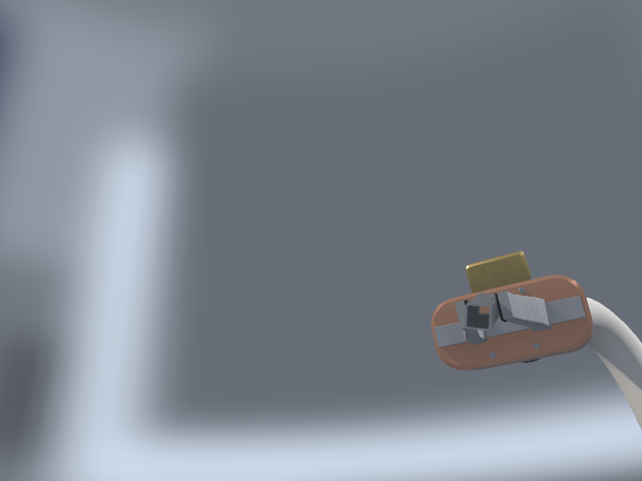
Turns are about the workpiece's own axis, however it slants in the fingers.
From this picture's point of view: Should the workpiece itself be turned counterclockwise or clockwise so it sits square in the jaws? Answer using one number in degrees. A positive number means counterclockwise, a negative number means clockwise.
18
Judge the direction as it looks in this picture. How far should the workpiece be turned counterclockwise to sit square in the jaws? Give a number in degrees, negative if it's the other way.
18
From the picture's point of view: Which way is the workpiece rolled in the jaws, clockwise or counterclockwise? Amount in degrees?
Clockwise, 18 degrees
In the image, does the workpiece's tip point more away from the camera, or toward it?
Toward
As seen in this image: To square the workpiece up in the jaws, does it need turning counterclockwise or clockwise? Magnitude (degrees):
Counterclockwise, 18 degrees
